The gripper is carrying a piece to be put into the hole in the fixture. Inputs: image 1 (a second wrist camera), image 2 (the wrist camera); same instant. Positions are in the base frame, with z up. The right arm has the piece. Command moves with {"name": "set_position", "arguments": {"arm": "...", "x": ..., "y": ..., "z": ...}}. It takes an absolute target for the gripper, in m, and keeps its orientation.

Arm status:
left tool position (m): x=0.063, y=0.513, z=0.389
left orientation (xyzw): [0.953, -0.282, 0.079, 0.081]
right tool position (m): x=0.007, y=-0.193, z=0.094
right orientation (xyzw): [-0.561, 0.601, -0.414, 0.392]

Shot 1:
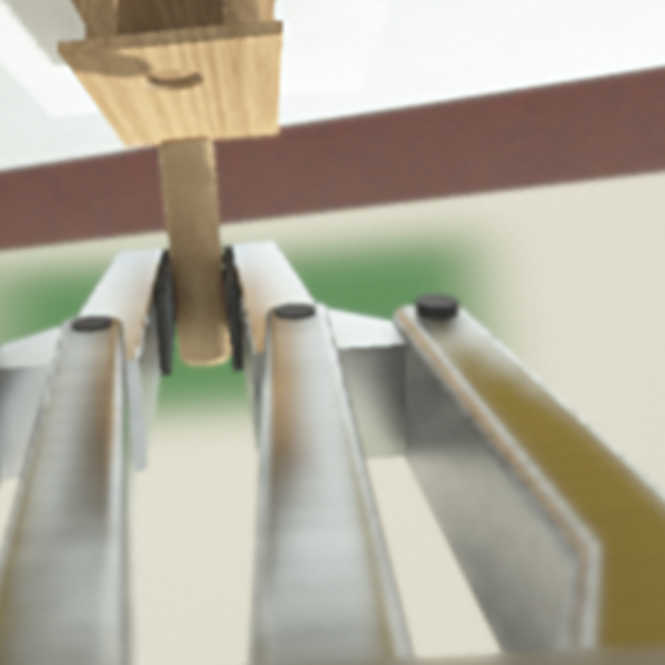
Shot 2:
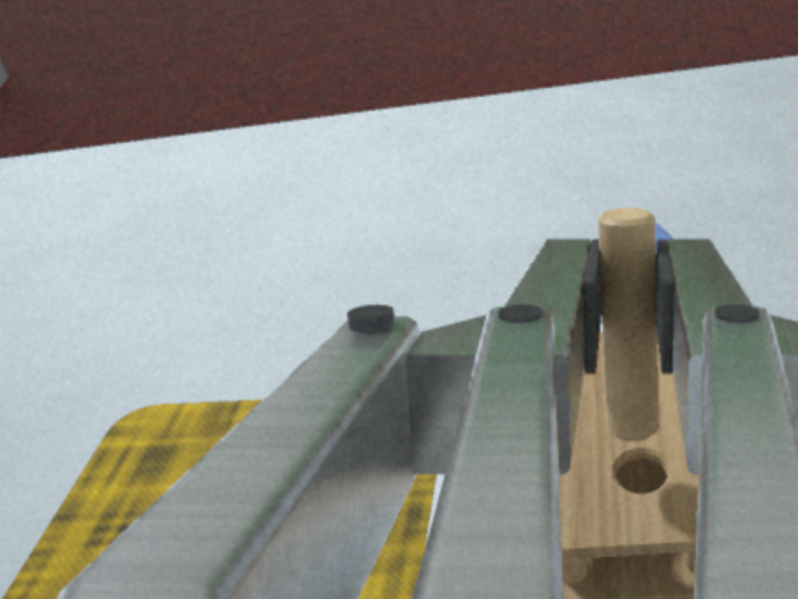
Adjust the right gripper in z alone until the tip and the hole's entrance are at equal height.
{"name": "set_position", "arguments": {"arm": "right", "x": 0.007, "y": -0.193, "z": 0.085}}
